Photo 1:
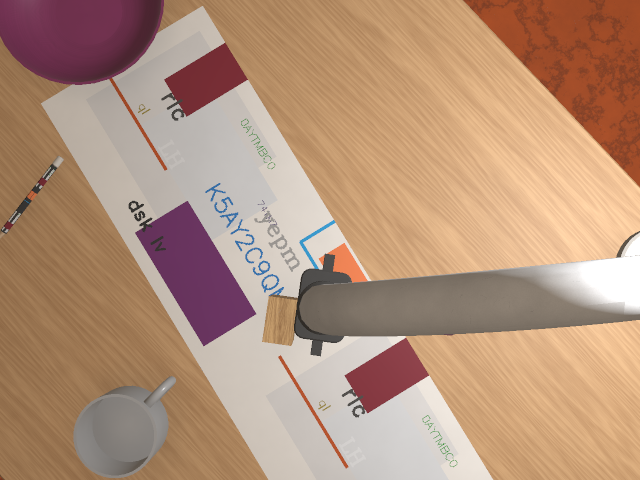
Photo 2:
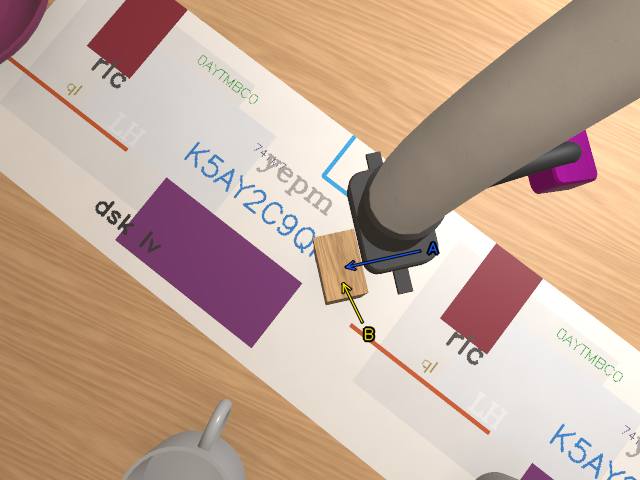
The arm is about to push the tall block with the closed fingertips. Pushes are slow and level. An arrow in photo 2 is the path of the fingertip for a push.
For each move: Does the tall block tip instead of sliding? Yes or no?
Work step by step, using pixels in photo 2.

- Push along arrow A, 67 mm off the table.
Center of mass: (338, 270)
Path: (419, 251) to (346, 267)
The push is 67 mm up, and the edge of the base is 15 mm past the center of mass.
Tipping takes table friction over about 0.2, and most tables have more.
Answer: Yes
